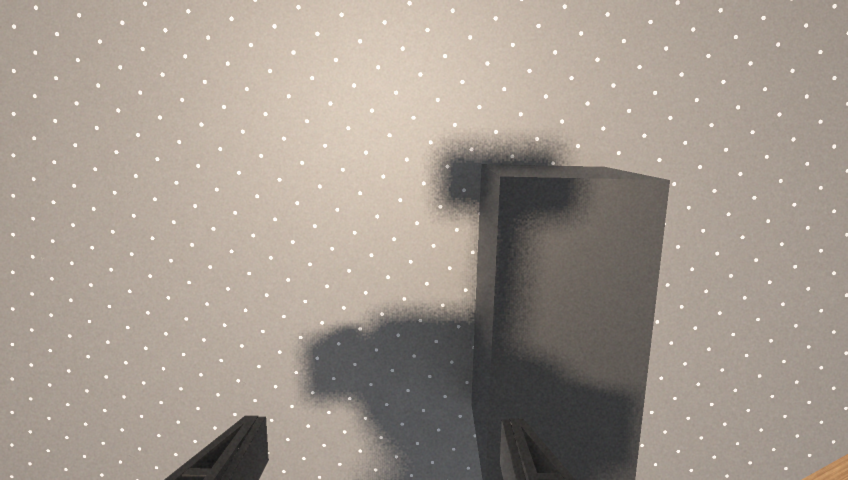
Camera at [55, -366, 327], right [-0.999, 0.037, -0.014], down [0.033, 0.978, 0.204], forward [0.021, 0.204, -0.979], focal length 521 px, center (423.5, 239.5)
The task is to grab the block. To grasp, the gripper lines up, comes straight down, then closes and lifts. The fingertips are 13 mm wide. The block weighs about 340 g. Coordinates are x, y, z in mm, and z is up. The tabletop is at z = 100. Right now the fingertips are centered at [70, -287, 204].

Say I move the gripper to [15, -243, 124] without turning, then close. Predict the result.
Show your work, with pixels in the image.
Open fingertips: [463, 420] and [606, 422]
Their height above the table: 24 mm
Way in: clear.
The fingers overlap it by 39 mm from their tips.
Width at the pads: 53 mm
Once gripped, the pads press on it head-on.
Weight: about 340 g
Center of mass: [550, 315], 54 mm horizontally from the middle of where it's gripped
The pads can hold that.
Answer: It's held firmly, and lifts cleanly.

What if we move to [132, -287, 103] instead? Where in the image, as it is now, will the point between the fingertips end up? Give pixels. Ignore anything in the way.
[267, 314]

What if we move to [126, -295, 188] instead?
[198, 386]

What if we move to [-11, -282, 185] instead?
[663, 411]
